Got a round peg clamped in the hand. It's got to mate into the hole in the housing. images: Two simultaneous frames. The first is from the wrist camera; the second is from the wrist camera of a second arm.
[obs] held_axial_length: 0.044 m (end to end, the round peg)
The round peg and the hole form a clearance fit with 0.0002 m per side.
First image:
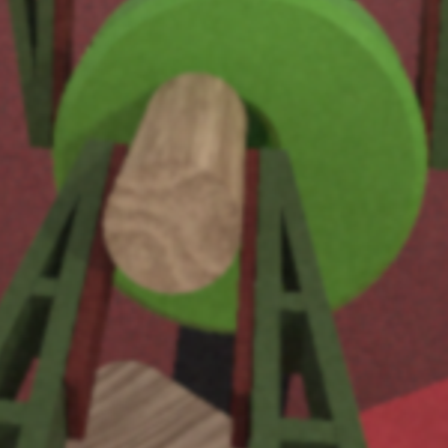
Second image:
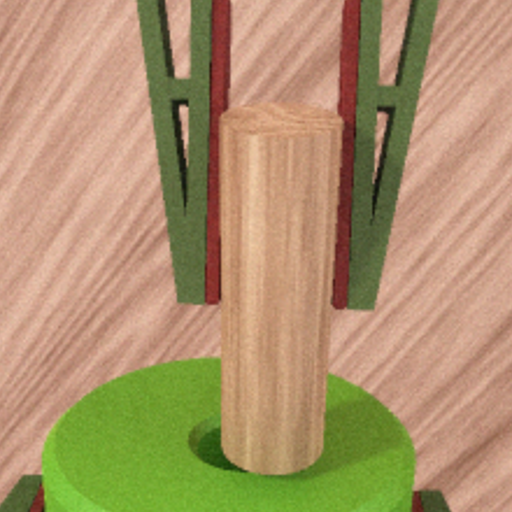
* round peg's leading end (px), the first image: [195, 121]
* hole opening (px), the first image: [221, 151]
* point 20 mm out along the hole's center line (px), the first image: [215, 208]
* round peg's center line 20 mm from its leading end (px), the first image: [187, 161]
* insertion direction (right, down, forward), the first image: [0.05, -0.20, 0.98]
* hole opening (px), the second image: [247, 439]
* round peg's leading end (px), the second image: [272, 443]
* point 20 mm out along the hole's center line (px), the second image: [249, 308]
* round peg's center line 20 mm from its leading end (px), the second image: [276, 312]
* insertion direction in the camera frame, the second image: [-0.03, 0.91, 0.40]
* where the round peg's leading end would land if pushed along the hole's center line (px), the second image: [271, 459]
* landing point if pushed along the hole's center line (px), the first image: [197, 115]

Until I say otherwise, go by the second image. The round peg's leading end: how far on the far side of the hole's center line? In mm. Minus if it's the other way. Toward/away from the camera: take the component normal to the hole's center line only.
-5.2

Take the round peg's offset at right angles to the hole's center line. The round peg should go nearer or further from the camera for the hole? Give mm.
Further, 5.2 mm.

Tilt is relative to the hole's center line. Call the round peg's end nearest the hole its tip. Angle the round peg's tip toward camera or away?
toward

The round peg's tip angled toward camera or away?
away

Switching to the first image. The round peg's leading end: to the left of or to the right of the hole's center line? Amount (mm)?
4.0 mm left

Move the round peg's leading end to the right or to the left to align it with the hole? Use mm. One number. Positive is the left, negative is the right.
-4.0

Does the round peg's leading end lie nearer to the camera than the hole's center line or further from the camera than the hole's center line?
nearer

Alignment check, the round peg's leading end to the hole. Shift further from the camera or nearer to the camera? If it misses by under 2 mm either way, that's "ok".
further
